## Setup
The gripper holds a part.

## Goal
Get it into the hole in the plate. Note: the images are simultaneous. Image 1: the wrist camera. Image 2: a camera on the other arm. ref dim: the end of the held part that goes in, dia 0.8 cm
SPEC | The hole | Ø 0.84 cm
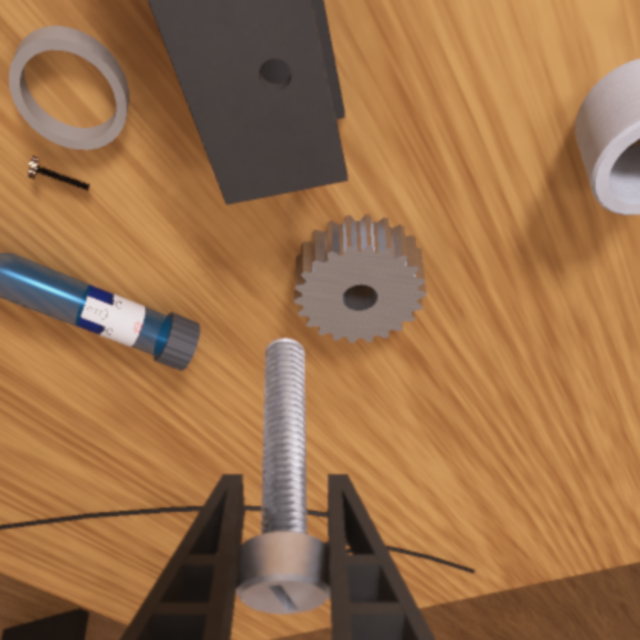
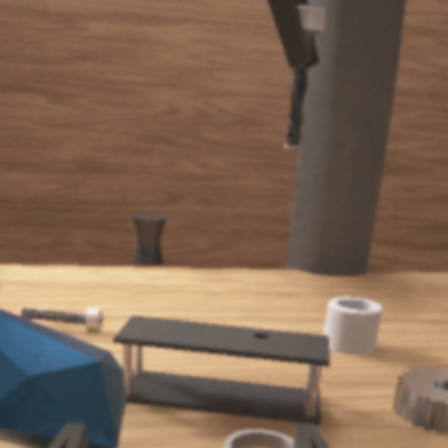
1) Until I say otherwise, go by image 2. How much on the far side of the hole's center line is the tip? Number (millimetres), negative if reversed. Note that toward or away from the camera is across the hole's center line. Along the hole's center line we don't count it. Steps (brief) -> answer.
Image 2: tip at (292,147), hole at (261,336)
Image 1: tip at (284,351), hole at (275,75)
Let g be the gap along the axis, d the offset away from image 2's camera, and s the offset to the right in image 2
s ≈ 5.0 mm
In image 2 it looks 84.4 mm out along the axis: 0.95 g + 0.32 d = 84.4
In image 1 it looks 4.0 mm across the axis (right is positive): 0.95 d + 0.32 s = 4.0
Solving: g = 88.0 mm, d = 2.5 mm
So: 2.5

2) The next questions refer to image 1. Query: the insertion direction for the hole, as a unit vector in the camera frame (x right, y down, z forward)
[0.00, -0.86, 0.50]

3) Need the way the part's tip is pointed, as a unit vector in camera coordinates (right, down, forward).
[-0.01, -0.86, 0.52]

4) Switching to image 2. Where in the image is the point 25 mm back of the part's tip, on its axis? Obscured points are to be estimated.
(299,84)

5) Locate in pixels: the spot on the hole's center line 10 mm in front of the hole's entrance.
(263,317)

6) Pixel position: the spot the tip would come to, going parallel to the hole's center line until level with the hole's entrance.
(271,335)

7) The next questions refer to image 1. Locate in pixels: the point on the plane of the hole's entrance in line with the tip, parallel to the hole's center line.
(290,91)
